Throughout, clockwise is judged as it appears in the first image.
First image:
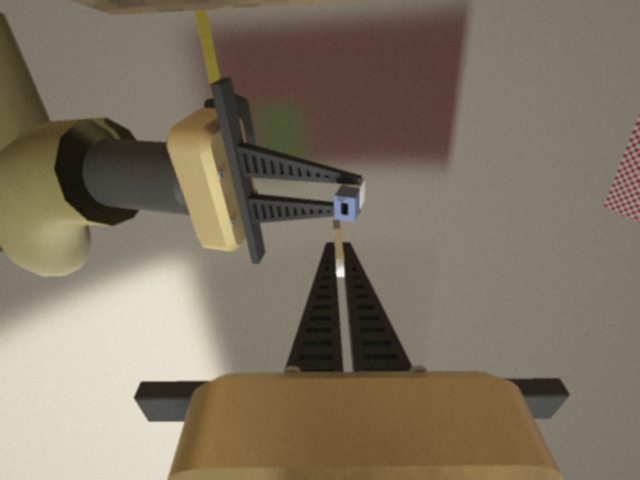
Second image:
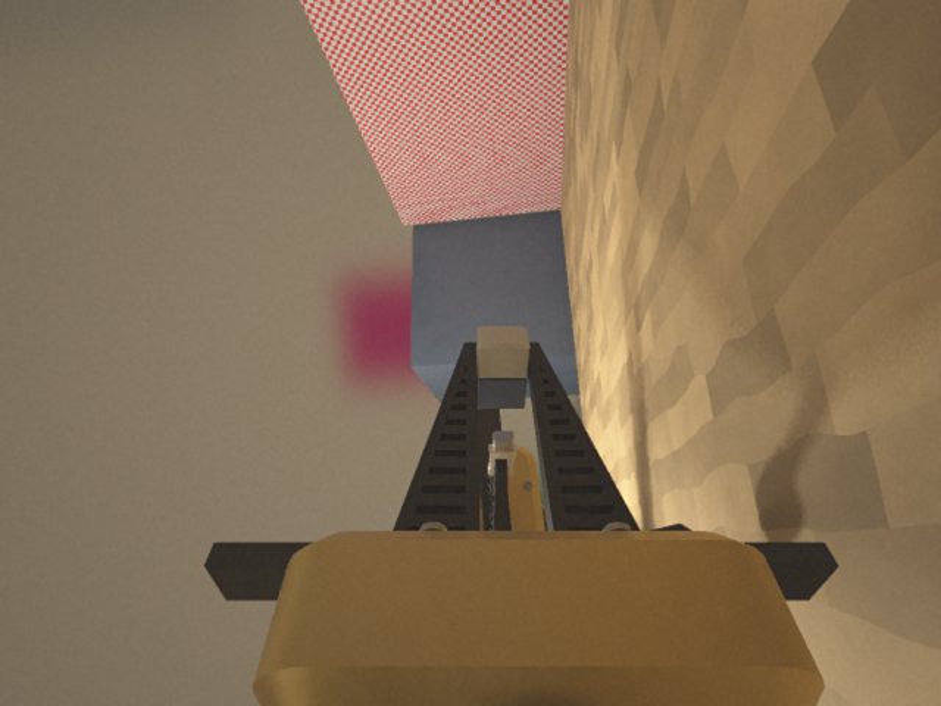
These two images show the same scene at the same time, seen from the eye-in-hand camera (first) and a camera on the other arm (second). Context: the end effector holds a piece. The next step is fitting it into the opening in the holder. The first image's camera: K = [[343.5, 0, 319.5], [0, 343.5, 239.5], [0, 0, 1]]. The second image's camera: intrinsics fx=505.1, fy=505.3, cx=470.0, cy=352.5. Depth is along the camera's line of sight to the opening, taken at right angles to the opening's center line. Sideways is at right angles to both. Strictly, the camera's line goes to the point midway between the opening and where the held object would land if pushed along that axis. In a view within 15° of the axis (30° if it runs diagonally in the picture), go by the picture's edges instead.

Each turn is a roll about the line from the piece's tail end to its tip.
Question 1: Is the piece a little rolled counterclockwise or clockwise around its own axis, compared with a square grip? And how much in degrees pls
counterclockwise, 2 degrees

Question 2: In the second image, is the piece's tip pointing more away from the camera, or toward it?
toward
